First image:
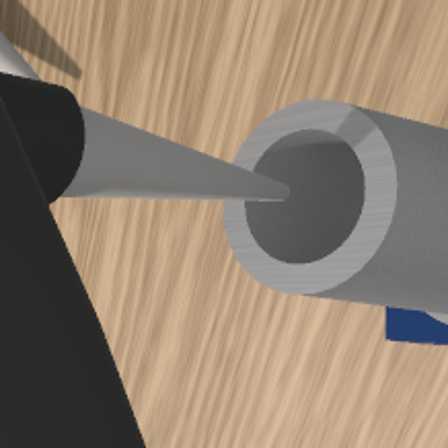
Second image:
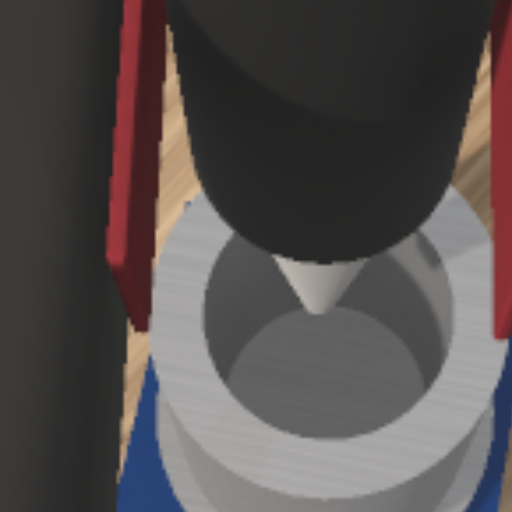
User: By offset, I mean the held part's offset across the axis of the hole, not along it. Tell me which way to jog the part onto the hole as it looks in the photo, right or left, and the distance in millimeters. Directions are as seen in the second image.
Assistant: Right, 0.7 millimeters
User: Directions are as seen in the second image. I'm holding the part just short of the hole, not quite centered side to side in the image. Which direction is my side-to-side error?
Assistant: Leftward.
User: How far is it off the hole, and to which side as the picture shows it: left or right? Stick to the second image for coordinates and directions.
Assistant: 0.7 mm to the left
